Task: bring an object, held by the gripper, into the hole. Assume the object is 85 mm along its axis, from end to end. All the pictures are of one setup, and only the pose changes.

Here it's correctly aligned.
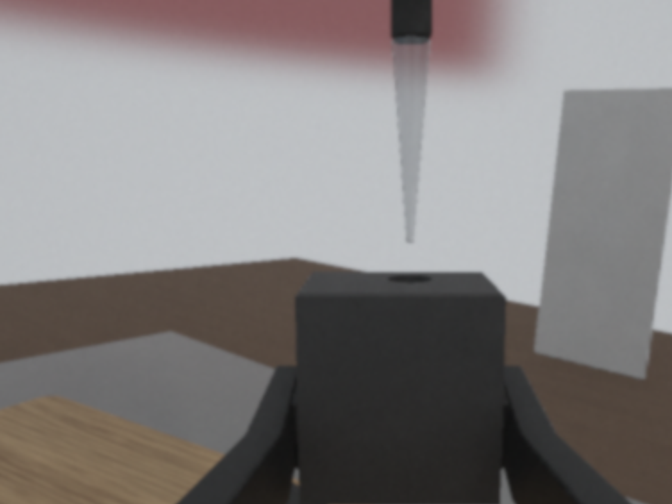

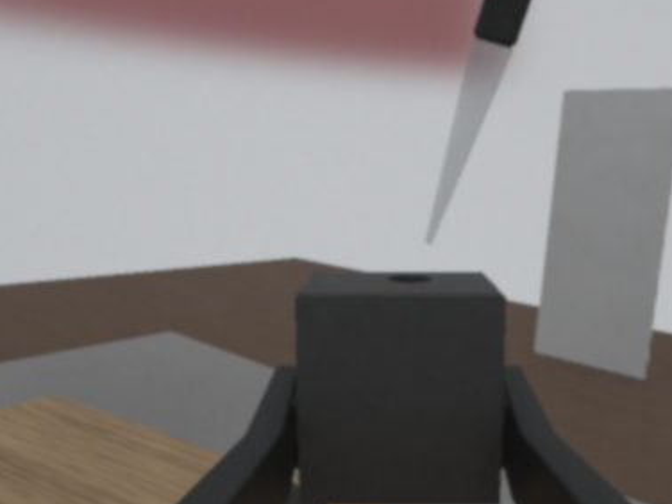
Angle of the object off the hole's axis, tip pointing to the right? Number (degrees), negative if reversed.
-16

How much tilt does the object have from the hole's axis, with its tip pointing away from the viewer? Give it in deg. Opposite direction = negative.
11
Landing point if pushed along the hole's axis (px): (427, 279)

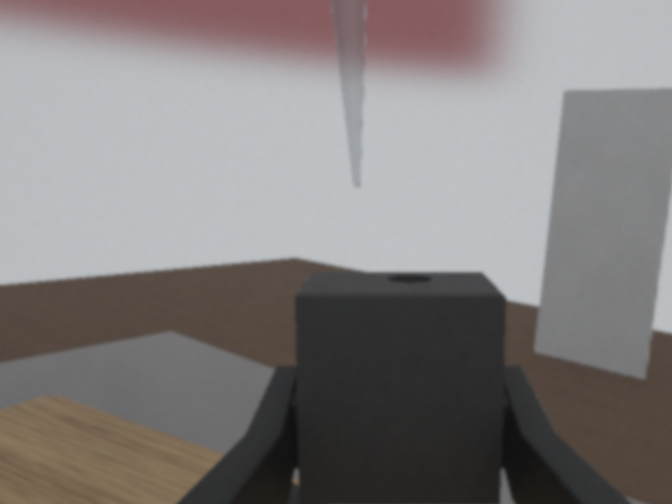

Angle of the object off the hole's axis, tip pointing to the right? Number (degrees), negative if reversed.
2

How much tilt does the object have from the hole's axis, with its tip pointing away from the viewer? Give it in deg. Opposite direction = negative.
-6
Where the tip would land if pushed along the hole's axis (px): (357, 277)

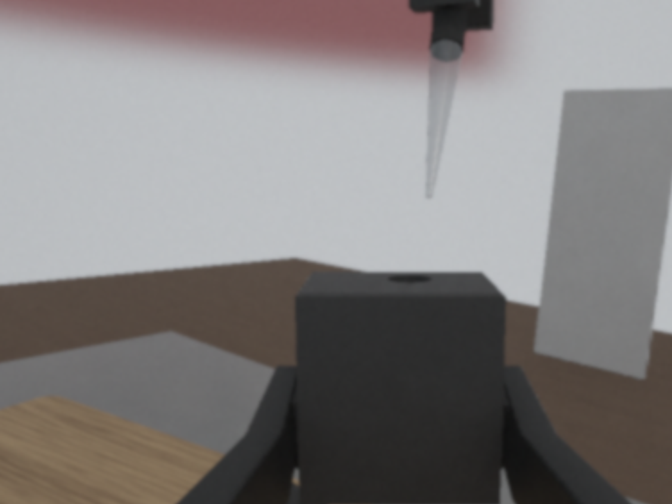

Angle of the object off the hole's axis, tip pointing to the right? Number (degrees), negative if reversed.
-6

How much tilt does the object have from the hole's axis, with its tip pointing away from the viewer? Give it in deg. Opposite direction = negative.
-34
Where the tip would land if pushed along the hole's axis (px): (428, 276)

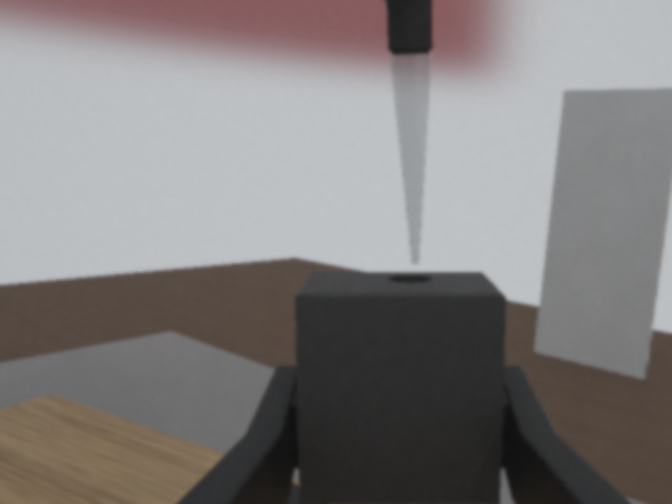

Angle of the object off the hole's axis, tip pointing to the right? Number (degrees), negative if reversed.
2

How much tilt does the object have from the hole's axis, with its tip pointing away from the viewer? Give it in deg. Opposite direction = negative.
8
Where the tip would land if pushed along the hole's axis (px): (415, 282)

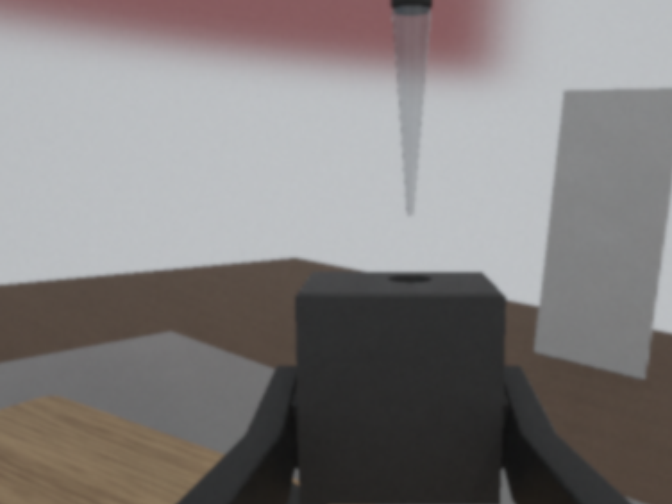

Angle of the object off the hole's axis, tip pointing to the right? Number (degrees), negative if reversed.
0

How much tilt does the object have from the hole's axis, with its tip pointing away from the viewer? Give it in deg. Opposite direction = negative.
0
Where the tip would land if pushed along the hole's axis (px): (409, 278)
